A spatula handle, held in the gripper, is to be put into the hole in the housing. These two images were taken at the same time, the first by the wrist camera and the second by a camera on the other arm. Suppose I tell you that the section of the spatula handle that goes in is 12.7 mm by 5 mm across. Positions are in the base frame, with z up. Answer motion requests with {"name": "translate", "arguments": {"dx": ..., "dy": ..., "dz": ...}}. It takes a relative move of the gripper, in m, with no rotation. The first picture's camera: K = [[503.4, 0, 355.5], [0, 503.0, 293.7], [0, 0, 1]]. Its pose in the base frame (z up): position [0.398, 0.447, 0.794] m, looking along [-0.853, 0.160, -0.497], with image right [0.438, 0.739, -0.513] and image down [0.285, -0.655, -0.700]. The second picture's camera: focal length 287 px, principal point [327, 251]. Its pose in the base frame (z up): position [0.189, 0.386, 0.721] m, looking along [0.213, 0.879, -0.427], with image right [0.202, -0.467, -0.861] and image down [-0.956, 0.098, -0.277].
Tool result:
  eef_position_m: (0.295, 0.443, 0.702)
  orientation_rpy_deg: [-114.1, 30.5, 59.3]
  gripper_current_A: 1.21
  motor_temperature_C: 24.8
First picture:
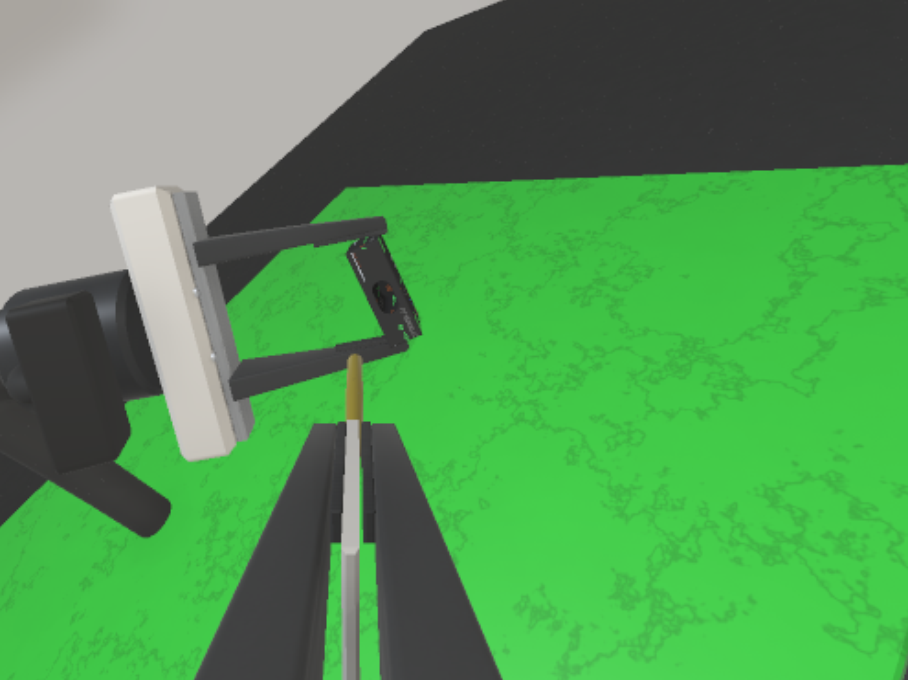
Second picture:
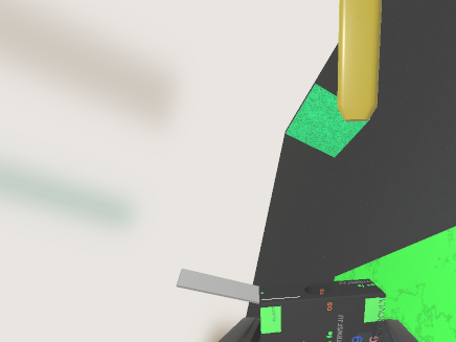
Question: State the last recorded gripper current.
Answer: 1.21 A
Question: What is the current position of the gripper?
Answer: (0.295, 0.443, 0.702)
